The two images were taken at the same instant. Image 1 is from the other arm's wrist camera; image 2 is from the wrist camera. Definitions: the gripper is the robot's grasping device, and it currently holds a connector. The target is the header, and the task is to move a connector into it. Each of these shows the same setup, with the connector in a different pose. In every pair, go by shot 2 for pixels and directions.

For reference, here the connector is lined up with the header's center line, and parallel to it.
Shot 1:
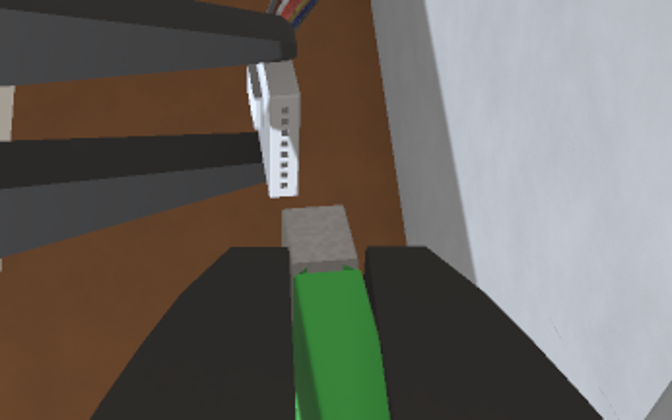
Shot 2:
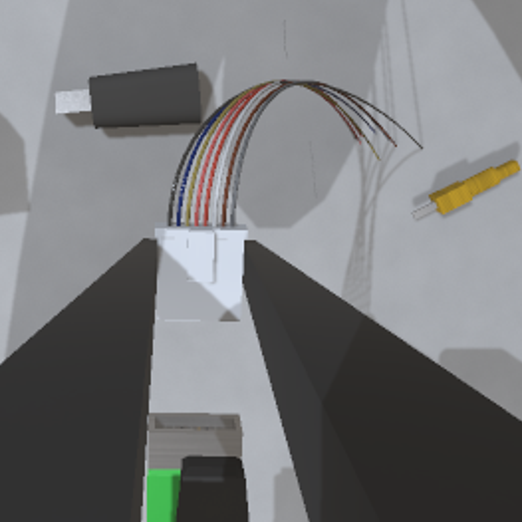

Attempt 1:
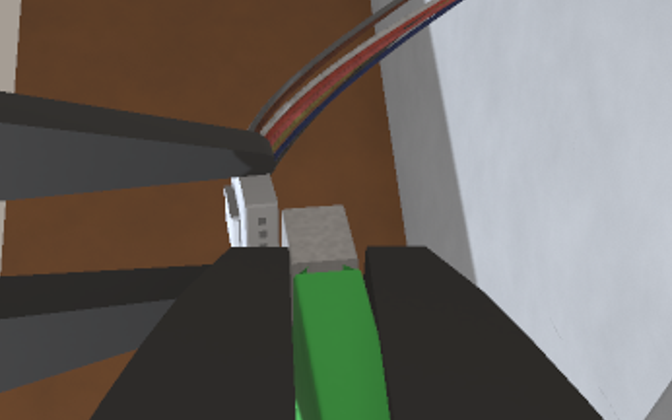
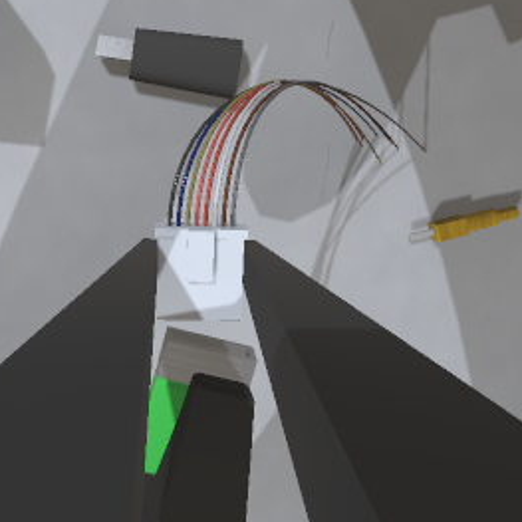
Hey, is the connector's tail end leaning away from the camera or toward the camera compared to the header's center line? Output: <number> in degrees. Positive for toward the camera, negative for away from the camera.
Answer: +3
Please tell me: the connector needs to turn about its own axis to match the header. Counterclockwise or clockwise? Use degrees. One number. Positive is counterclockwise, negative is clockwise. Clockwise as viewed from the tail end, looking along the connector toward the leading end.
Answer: 0
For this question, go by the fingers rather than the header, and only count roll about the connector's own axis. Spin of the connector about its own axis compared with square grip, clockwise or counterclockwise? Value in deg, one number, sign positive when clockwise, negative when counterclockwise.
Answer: 0
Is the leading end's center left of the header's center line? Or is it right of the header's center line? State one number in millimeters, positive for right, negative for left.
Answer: -5
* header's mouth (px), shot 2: (211, 343)

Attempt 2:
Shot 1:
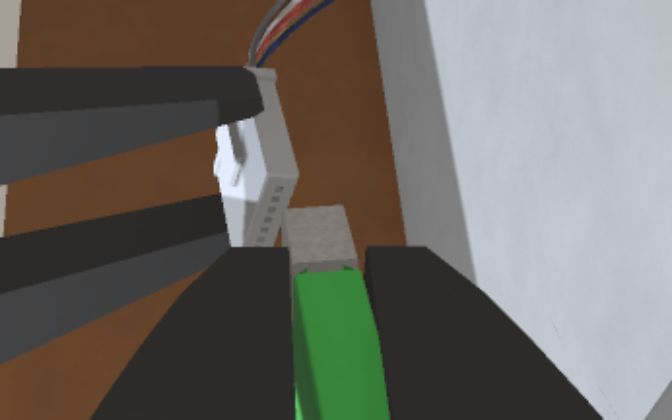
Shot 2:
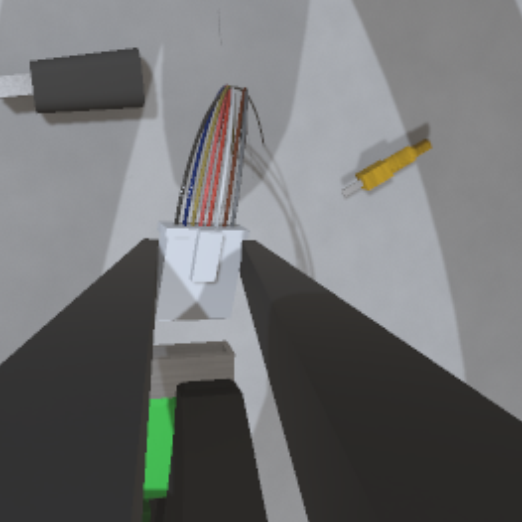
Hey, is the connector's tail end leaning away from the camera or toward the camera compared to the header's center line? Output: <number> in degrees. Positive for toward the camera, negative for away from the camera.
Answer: +2
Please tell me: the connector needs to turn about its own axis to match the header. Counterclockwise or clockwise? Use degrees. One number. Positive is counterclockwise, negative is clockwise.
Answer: -13
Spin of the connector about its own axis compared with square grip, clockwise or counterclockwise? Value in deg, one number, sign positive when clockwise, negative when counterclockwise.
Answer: -22
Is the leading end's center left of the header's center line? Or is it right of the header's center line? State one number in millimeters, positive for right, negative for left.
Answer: +1
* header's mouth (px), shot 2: (186, 350)

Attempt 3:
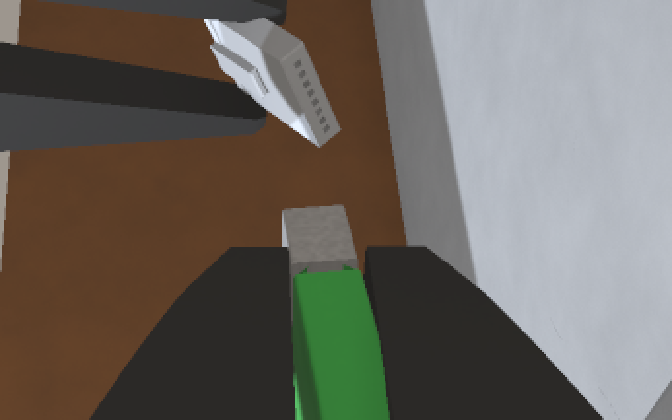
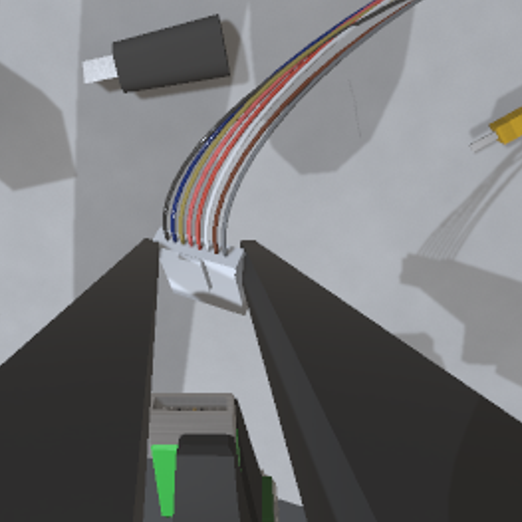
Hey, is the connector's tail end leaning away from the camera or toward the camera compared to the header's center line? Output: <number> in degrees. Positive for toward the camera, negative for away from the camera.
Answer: +28
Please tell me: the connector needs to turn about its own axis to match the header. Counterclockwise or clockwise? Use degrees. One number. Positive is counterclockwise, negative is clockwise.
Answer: +23
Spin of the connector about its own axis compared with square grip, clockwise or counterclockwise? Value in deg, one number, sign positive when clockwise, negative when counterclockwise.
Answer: +25
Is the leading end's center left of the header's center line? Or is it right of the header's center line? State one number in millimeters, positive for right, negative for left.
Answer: +9
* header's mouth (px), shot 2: (189, 403)
